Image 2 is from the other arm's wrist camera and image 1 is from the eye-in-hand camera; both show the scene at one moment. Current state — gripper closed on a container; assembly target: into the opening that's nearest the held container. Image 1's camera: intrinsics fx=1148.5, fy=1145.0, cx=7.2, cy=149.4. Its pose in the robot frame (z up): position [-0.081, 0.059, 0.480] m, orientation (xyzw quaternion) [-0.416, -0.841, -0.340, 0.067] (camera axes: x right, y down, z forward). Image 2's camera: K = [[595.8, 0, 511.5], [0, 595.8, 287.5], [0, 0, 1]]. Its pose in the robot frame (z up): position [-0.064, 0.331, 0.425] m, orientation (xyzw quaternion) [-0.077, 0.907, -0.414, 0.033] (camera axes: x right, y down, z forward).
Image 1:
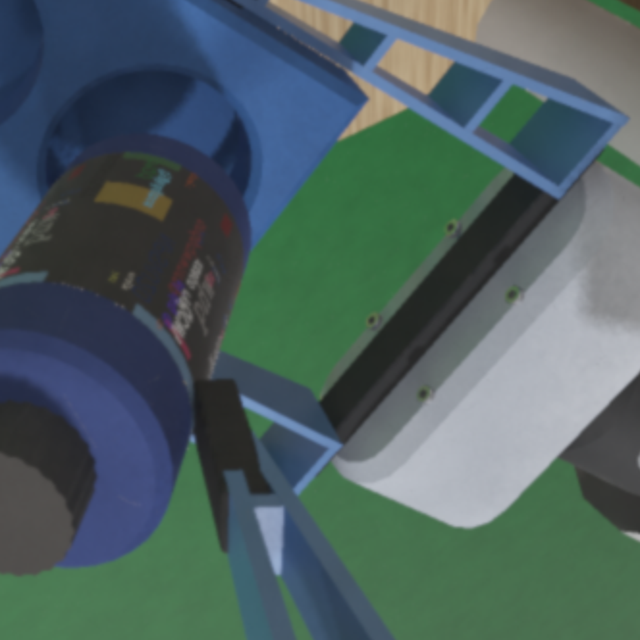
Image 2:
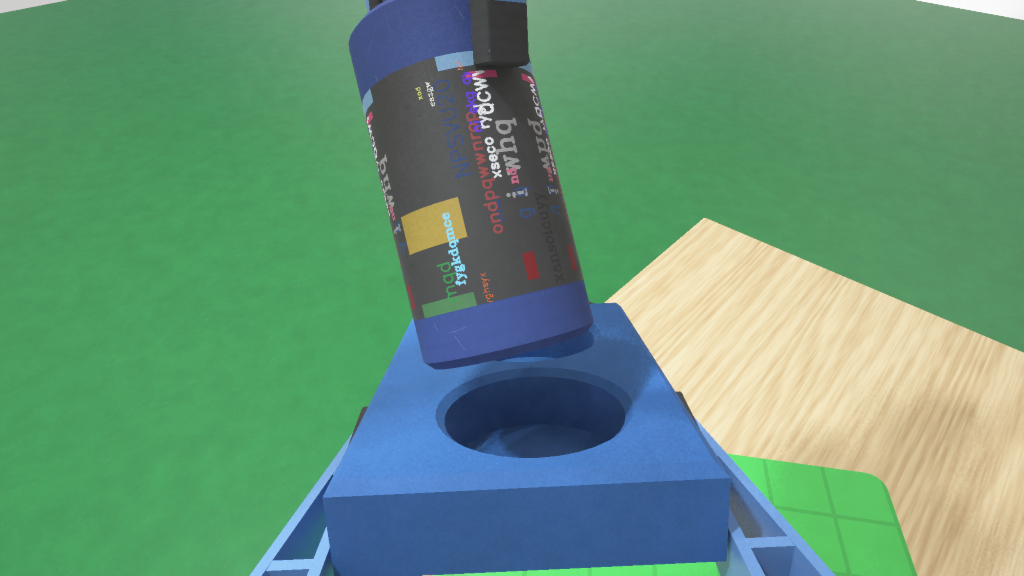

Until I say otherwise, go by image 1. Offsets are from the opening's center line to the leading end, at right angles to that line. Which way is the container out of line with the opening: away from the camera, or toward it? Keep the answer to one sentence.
It is out of line away from the camera.
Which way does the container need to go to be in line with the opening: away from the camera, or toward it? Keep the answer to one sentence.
It needs to go toward the camera.
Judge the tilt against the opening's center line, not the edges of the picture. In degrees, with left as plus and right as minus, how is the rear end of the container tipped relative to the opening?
+18.6°
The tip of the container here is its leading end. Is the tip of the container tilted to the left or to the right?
The tip is tilted to the right.
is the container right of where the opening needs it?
no
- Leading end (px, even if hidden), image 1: (150, 224)
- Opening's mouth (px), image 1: (149, 171)
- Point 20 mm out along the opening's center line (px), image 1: (160, 210)
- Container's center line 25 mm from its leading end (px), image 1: (121, 281)
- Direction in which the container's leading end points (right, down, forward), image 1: [0.33, -0.37, 0.87]
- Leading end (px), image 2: (510, 349)
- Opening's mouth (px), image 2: (533, 405)
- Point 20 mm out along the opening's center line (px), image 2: (530, 330)
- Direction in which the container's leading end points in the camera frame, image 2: [0.23, 0.97, -0.02]
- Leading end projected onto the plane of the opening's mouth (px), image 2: (514, 409)
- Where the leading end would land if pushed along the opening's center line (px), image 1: (142, 192)
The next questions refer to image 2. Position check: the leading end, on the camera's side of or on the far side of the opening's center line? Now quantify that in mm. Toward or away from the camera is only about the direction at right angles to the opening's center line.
1.6 mm to the camera's side
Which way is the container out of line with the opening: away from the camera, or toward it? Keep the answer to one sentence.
It is out of line toward the camera.
